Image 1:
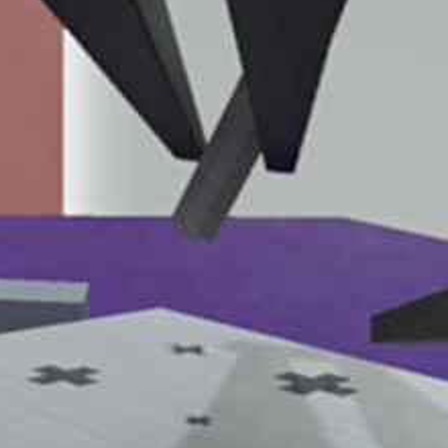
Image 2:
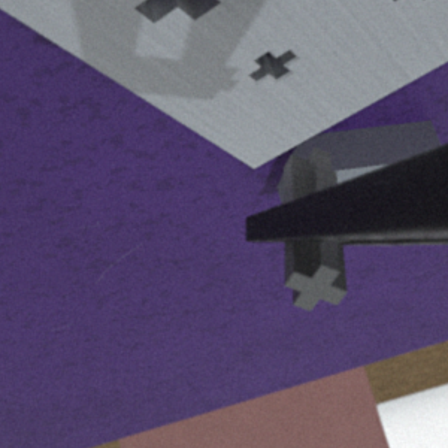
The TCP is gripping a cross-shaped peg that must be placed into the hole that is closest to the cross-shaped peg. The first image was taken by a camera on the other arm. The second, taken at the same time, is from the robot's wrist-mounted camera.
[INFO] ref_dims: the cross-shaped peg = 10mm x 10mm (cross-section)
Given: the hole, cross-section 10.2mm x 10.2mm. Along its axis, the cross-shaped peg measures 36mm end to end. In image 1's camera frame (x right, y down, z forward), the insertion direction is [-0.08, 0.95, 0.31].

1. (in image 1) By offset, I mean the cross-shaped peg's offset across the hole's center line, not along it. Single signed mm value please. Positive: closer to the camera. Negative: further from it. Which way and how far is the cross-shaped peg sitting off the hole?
1.0
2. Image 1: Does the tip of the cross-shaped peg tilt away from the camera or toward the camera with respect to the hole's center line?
away
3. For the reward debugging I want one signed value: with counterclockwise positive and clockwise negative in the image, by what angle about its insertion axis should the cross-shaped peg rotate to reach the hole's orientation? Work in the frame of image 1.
-31°
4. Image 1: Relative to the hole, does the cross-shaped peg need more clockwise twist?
Yes.
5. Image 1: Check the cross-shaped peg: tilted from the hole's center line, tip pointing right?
no
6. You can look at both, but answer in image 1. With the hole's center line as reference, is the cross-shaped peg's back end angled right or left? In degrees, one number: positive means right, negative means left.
22
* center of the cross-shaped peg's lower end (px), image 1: (193, 228)
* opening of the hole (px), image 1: (189, 348)
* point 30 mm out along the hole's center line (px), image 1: (194, 209)
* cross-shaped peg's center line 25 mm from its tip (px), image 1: (245, 126)
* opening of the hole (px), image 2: (272, 67)
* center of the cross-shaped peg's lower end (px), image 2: (310, 169)
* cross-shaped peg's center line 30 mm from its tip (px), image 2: (314, 267)
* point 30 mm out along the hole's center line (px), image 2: (313, 188)
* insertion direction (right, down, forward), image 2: [-0.22, -0.90, 0.37]
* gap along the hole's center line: 26.2 mm
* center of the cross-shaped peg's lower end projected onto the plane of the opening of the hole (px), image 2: (274, 64)
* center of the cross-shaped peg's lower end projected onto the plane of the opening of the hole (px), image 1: (188, 349)
